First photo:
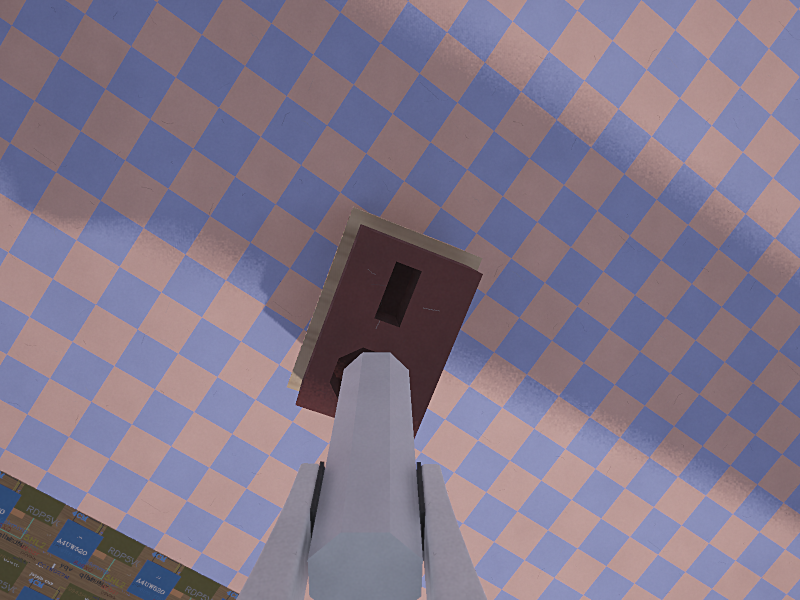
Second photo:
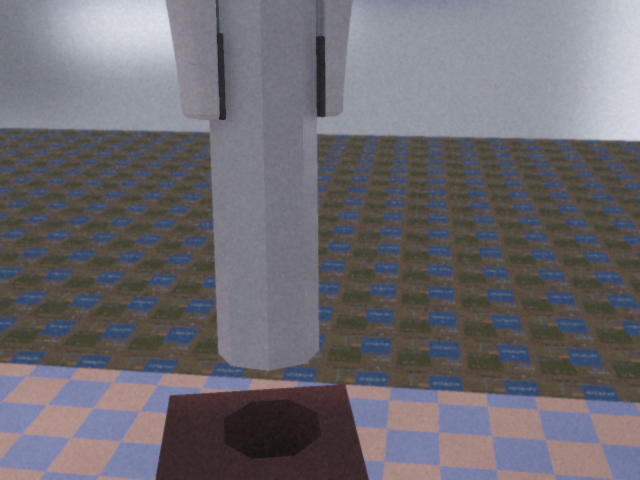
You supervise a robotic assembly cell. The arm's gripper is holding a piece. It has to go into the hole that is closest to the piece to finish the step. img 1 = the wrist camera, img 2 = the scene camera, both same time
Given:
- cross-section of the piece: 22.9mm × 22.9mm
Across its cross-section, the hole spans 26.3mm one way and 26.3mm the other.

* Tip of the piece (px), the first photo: (376, 381)
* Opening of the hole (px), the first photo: (364, 380)
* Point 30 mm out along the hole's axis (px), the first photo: (366, 408)
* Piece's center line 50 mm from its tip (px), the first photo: (371, 467)
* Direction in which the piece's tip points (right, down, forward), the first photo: [-0.02, -0.32, 0.95]
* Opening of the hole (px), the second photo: (271, 427)
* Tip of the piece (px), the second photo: (268, 351)
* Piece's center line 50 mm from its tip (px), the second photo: (264, 148)
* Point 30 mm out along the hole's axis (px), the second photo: (267, 329)
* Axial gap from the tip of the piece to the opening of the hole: 29 mm
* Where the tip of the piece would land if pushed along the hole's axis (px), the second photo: (272, 450)
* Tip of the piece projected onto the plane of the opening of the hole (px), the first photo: (373, 358)
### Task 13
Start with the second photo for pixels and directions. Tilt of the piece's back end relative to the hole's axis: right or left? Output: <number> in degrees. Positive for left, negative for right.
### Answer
-1
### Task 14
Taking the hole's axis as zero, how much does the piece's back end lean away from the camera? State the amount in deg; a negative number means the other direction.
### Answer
9
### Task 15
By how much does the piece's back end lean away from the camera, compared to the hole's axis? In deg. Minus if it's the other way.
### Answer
9
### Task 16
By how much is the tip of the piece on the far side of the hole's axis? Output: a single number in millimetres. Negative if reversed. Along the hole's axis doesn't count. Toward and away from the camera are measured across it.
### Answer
-10
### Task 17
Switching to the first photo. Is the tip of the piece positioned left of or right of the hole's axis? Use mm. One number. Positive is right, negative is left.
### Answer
5
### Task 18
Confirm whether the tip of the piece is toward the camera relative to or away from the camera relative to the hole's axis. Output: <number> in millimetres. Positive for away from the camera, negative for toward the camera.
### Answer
-9
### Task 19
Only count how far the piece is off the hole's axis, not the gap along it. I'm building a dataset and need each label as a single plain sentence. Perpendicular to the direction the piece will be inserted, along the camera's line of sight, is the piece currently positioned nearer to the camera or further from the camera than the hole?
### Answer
It is positioned nearer to the camera.
